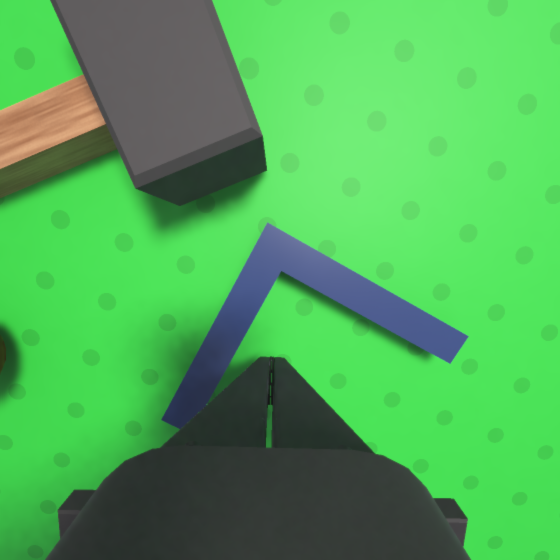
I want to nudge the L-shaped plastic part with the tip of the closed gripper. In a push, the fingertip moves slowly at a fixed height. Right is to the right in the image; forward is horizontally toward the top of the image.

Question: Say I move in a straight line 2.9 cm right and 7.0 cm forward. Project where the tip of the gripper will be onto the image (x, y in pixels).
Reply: [326, 238]

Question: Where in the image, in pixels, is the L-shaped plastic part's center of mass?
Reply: [294, 316]

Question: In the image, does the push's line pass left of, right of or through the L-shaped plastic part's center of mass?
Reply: Through it

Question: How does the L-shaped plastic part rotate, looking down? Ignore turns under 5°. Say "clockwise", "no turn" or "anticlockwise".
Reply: no turn

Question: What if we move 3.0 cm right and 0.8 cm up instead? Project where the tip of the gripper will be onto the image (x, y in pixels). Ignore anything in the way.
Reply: [326, 369]

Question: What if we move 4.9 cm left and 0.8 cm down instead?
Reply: [189, 357]

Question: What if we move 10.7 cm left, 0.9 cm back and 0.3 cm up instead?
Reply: [79, 382]

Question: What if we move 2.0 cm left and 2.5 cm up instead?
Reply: [228, 387]

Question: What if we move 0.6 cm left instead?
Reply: [261, 363]

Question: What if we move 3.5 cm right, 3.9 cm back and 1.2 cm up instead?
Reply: [335, 440]
